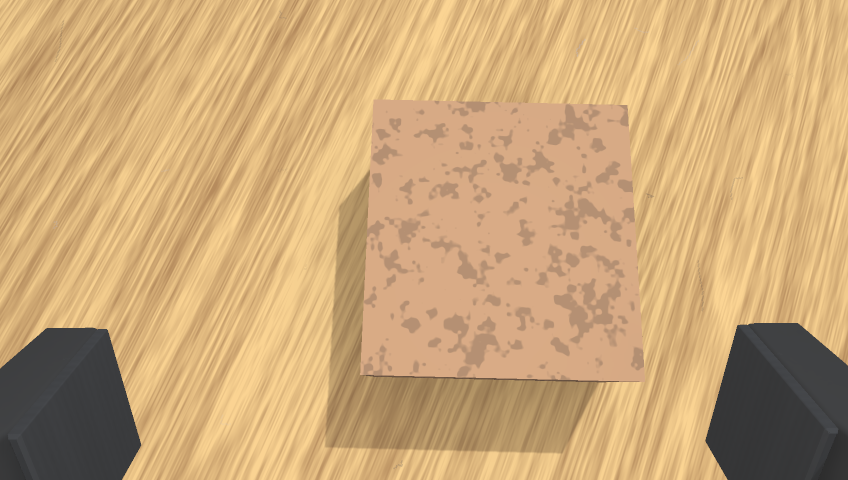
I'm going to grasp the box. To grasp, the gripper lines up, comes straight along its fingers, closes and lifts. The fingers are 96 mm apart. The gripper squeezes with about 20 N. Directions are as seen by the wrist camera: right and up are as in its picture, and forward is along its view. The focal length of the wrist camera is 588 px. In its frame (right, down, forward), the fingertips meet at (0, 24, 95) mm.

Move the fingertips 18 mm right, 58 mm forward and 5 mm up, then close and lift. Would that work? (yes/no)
yes

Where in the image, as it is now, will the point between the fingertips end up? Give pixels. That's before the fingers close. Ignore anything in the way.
(490, 311)
